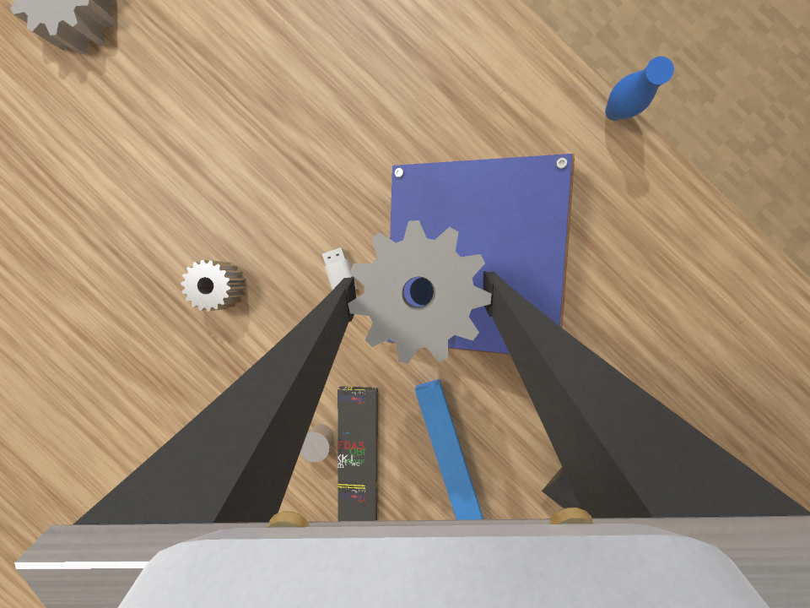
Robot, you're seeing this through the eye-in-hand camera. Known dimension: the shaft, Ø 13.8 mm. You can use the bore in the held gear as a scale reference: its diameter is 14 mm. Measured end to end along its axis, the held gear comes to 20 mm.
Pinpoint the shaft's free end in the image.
(423, 291)

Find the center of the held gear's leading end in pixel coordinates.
(418, 291)

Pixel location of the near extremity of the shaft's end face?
(436, 289)

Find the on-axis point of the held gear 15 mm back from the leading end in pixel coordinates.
(418, 293)

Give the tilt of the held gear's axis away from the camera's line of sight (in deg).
2°

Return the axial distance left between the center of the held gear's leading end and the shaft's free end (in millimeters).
8 mm

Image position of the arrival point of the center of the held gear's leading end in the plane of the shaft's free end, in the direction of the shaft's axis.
(423, 291)

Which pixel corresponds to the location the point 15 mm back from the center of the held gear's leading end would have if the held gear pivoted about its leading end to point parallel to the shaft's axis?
(409, 292)

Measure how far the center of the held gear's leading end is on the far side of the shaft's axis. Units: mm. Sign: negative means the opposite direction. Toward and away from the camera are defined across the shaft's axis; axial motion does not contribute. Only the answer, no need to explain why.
0

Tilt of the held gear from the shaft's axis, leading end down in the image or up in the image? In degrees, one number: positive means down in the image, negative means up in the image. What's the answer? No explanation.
-2

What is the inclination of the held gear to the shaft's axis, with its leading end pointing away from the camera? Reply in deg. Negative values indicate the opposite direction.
16
